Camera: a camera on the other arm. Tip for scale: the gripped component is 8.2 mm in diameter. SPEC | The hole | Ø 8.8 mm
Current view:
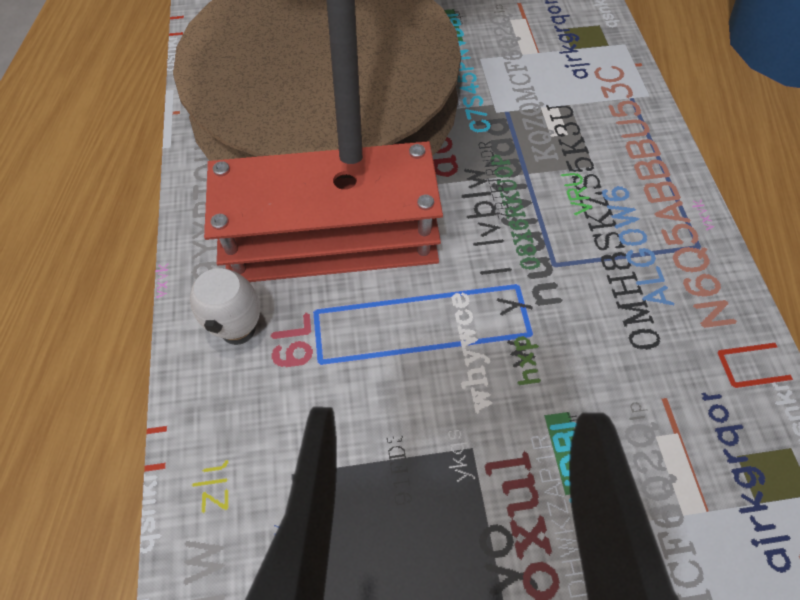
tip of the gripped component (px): (351, 157)
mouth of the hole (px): (344, 180)
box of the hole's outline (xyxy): [332, 171, 356, 189]
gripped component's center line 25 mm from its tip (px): (346, 90)
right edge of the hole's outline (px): (356, 179)
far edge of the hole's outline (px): (343, 171)
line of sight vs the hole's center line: 41°
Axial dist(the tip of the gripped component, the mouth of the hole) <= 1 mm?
no
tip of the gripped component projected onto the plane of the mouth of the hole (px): (353, 181)
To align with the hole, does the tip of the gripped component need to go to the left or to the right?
left
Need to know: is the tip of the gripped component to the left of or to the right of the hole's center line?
right
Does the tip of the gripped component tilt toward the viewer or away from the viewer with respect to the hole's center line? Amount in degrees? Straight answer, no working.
13° toward
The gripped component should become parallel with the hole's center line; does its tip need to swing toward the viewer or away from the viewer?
away
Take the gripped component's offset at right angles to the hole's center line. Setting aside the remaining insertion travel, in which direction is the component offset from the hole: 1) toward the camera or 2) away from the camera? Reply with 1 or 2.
1
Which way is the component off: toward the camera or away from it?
Toward the camera, 0.9 mm.
